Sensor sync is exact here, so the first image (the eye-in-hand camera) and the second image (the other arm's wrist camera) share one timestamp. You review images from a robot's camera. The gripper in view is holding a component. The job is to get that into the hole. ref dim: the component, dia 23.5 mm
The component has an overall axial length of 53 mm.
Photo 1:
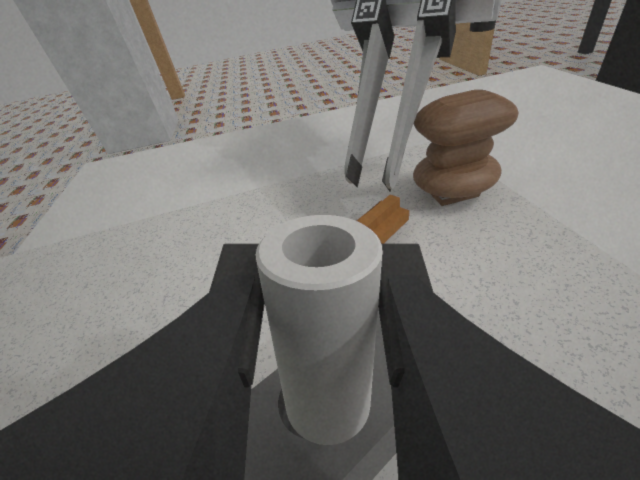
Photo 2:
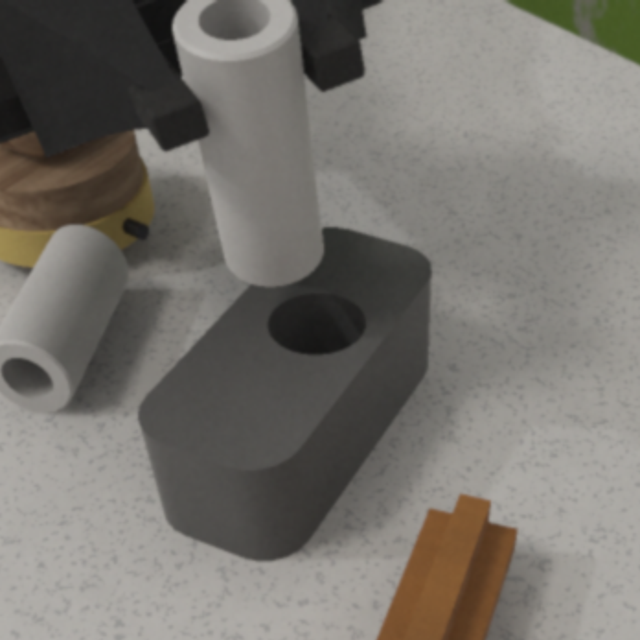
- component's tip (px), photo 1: (327, 399)
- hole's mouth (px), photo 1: (314, 398)
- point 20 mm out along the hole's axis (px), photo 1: (303, 369)
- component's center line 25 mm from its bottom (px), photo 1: (324, 341)
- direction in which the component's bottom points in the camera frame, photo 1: [0.04, 0.82, 0.57]
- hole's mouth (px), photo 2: (317, 323)
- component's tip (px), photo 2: (274, 250)
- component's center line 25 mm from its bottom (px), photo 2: (257, 153)
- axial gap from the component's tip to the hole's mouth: 16.8 mm
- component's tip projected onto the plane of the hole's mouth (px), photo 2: (280, 312)
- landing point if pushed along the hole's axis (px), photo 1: (334, 422)
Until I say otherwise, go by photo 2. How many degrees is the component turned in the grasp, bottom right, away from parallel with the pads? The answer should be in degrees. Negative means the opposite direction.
-3
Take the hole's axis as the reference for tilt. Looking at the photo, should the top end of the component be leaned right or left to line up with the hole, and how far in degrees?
Right, 3°
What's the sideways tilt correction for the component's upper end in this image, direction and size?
Right, 3°
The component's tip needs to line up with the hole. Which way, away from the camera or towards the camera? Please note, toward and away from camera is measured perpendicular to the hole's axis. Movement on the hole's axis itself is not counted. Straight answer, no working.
towards
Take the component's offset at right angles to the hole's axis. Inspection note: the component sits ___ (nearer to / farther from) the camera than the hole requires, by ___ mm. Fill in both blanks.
Farther from, 5.3 mm
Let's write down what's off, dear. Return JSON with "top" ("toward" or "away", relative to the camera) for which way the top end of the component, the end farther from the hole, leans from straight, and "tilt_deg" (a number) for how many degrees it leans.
{"top": "toward", "tilt_deg": 8}
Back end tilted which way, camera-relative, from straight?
Toward the camera.
